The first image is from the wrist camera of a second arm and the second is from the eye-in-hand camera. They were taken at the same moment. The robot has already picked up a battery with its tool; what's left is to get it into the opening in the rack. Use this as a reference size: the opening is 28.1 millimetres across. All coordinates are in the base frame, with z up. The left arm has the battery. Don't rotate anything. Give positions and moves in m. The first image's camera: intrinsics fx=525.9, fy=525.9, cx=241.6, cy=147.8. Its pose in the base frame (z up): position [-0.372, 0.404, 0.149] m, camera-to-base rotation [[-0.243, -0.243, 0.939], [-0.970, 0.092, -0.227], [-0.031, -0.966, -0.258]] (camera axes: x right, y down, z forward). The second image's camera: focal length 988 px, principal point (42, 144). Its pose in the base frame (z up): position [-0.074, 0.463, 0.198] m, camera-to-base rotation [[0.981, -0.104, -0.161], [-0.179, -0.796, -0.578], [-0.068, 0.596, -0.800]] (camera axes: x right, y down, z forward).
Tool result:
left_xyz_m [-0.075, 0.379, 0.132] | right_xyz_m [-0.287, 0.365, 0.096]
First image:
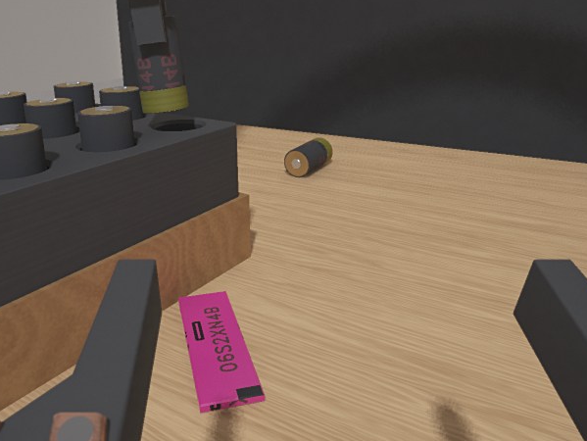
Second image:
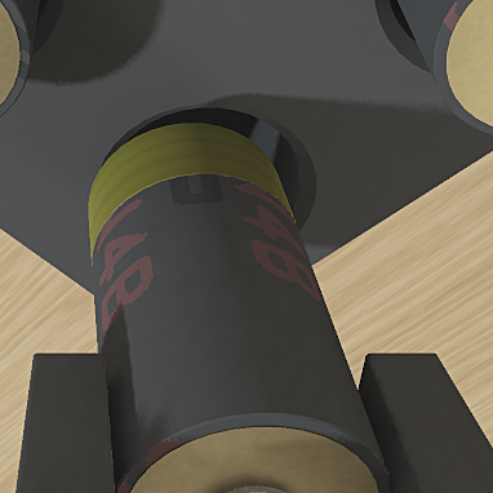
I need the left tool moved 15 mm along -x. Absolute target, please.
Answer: [-0.090, 0.379, 0.132]
